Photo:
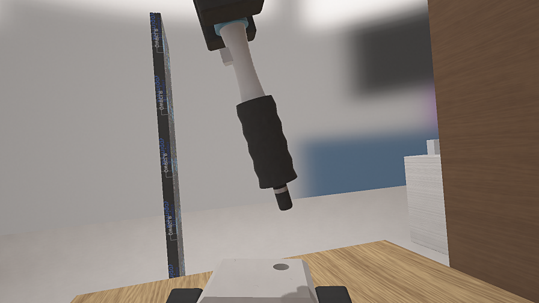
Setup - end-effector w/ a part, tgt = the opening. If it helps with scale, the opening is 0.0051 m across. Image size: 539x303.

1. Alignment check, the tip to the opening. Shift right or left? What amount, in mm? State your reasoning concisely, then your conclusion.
Tip at (286, 208), opening at (281, 266)
Gap along the axis ≈ 18.3 mm
Pushed straight in, it lands at (286, 266)
Its miss has a component of 5.6 px right
Scale that way ≈ 3.19 px/mm
Offset = 5.6 / 3.19 = 1.8 mm
So: left, 1.8 mm

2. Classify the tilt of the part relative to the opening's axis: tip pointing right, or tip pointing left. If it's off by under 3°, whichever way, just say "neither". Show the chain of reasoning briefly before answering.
Tip at (286, 208)
50 mm back along its center line: (239, 52)
If it were straight, that would be at (285, 49)
The difference has a component of 45.2 px left
At about 3.24 px/mm, that's 45.2 / 3.24 = 14.0 mm
Its rear end leans asin(14.0 / 50) = 16° that way, so its tip points right
So: right

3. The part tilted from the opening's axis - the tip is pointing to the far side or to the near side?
far side

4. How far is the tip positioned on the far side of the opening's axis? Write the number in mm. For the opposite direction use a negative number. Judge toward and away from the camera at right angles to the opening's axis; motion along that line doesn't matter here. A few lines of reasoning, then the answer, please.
Tip at (286, 208), opening at (281, 266)
Gap along the axis ≈ 18.3 mm
Pushed straight in, it lands at (286, 266)
Its miss has a component of 0.5 px to the far side
Scale that way ≈ 1.32 px/mm
Offset = 0.5 / 1.32 = 0.4 mm
So: 0.4

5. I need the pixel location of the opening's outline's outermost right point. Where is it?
(289, 266)

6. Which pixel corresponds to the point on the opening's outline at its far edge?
(281, 263)

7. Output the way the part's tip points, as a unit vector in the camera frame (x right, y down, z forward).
[0.29, 0.95, 0.08]

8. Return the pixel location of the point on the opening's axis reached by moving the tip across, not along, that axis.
(280, 208)
